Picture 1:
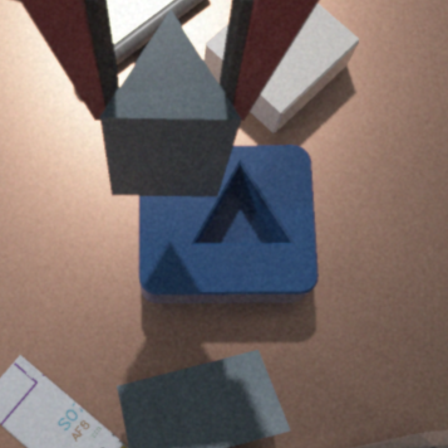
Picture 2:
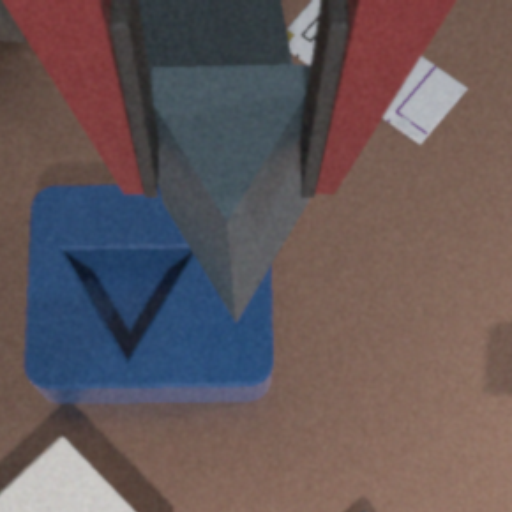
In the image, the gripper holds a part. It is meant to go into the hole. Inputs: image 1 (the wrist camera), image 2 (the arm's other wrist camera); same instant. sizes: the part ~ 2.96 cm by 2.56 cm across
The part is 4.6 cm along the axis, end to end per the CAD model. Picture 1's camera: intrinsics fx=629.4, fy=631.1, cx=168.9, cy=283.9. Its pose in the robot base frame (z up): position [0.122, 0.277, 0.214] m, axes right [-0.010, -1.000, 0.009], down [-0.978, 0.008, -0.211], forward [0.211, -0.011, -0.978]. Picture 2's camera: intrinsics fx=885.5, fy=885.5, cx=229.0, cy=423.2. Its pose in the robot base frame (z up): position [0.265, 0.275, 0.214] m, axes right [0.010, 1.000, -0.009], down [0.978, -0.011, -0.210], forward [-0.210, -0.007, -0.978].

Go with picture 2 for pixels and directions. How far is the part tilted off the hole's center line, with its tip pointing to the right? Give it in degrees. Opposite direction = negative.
+1

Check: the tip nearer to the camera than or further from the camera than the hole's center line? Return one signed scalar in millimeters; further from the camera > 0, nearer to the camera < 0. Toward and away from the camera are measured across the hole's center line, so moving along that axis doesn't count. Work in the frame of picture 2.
-8

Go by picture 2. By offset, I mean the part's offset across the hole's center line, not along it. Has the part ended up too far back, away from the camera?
No
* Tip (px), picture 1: [164, 167]
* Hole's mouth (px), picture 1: [242, 215]
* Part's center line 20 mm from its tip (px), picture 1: [167, 136]
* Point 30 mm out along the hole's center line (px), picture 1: [255, 182]
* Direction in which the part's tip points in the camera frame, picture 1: [-0.04, 0.21, 0.98]
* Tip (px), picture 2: [235, 242]
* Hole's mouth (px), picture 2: [128, 284]
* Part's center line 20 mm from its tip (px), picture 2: [232, 196]
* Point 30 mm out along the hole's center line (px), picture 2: [110, 230]
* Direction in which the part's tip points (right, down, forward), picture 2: [0.04, 0.21, 0.98]
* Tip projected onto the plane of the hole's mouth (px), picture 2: [236, 297]
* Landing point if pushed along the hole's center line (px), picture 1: [164, 205]
